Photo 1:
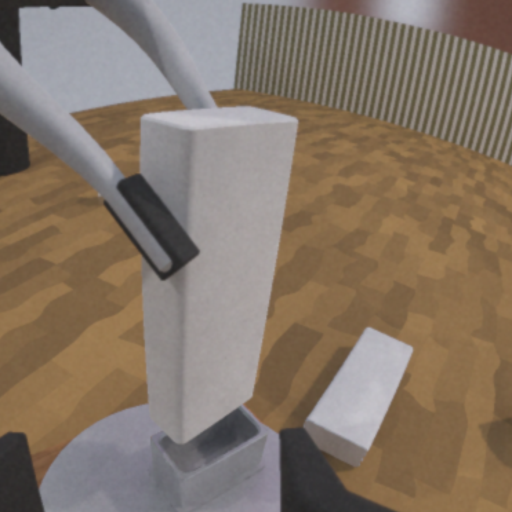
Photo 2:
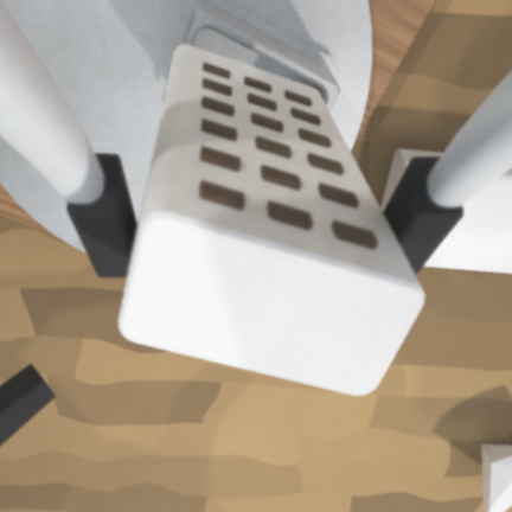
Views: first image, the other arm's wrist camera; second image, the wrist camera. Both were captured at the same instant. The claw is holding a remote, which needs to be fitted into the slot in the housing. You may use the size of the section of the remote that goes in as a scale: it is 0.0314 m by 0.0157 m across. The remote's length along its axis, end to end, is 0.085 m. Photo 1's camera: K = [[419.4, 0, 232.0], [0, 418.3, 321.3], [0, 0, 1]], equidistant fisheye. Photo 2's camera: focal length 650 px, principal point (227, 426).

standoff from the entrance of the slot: 17.3 mm
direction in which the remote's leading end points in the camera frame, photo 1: [-0.09, 0.79, 0.61]
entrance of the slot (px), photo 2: (250, 96)
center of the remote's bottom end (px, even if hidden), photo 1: (202, 405)
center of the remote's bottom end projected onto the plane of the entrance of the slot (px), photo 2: (238, 85)
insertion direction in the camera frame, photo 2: [-0.01, -0.65, 0.76]
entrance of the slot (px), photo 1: (210, 434)
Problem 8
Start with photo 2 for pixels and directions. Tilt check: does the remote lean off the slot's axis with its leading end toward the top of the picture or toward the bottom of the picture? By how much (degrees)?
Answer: 0°
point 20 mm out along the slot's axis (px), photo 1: (213, 397)
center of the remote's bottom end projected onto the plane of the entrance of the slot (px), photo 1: (200, 437)
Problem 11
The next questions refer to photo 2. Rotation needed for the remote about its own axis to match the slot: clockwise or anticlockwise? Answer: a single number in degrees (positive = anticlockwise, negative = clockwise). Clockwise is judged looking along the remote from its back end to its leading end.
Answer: -8
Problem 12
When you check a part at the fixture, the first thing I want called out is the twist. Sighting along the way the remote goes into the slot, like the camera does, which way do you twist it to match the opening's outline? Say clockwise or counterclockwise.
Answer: clockwise
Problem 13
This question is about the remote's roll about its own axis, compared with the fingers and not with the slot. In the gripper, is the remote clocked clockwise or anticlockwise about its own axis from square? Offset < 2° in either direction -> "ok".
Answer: clockwise
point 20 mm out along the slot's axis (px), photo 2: (254, 121)
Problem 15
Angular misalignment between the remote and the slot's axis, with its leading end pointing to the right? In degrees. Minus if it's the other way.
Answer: -1
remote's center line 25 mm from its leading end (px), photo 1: (206, 345)
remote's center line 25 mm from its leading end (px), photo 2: (245, 143)
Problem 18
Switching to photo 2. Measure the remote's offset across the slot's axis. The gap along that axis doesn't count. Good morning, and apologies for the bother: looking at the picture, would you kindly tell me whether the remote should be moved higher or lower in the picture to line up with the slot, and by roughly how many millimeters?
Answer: Lower, by 2.2 mm
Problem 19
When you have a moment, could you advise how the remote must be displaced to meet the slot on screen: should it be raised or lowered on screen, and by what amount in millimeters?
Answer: Lowered, 2.2 mm
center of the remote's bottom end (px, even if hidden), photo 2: (240, 106)
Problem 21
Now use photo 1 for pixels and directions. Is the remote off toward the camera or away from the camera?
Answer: toward the camera
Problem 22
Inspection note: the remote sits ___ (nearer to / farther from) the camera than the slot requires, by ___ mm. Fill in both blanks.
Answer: Nearer to, 1.6 mm
